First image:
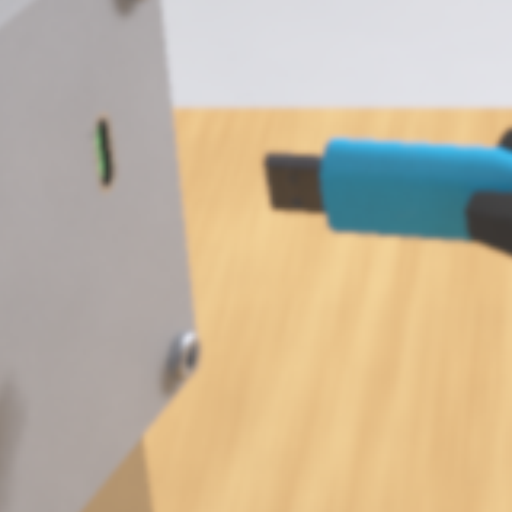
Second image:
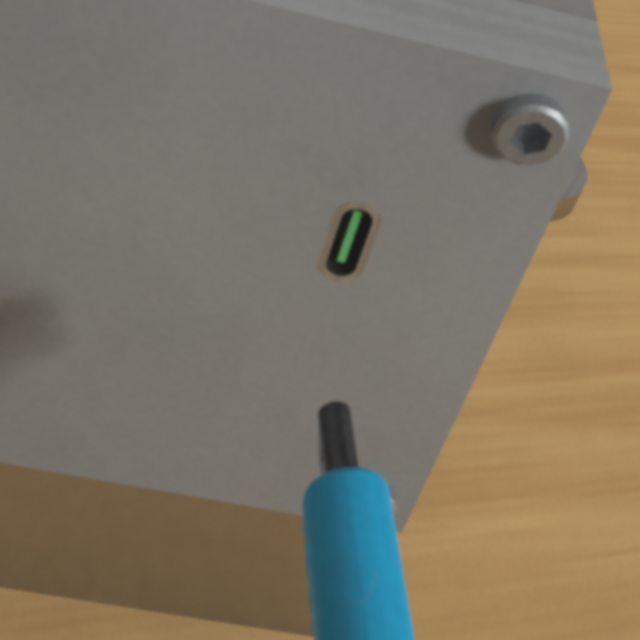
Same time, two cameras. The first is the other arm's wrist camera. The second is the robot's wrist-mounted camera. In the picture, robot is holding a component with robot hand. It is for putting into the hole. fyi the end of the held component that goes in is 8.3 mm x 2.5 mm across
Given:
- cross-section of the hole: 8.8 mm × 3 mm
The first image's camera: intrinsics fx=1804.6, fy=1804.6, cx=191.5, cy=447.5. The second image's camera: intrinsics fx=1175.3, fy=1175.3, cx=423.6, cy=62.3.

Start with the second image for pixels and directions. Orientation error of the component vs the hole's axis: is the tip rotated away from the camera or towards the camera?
towards
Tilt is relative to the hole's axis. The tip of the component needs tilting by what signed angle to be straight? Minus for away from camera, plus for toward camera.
-2°
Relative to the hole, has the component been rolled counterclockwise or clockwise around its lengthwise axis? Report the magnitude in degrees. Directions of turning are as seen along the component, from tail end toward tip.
counterclockwise, 14 degrees
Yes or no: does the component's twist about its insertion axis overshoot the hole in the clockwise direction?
No
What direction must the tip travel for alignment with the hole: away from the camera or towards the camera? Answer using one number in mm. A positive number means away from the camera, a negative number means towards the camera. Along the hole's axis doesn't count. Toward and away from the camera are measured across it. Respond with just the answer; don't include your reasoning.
0.0
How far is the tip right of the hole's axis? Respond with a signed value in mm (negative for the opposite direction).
-0.1
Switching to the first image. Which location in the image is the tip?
(268, 181)
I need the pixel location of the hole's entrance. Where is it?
(104, 153)
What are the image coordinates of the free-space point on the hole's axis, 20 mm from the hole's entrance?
(258, 179)
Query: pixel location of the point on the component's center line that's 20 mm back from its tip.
(445, 193)
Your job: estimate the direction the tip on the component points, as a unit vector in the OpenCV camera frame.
[-0.95, -0.11, 0.28]
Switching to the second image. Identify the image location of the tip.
(334, 432)
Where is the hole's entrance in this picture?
(349, 242)
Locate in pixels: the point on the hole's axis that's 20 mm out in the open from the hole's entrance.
(335, 418)
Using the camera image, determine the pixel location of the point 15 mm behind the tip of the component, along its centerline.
(359, 618)
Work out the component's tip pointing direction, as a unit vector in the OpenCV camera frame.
[-0.17, -0.60, 0.78]
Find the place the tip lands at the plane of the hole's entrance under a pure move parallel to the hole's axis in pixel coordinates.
(348, 242)
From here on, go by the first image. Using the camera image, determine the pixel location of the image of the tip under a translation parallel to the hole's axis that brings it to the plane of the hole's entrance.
(104, 153)
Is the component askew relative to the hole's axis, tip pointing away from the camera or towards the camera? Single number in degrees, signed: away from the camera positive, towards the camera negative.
-9
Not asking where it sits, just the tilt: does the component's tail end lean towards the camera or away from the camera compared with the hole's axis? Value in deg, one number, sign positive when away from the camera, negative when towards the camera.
9
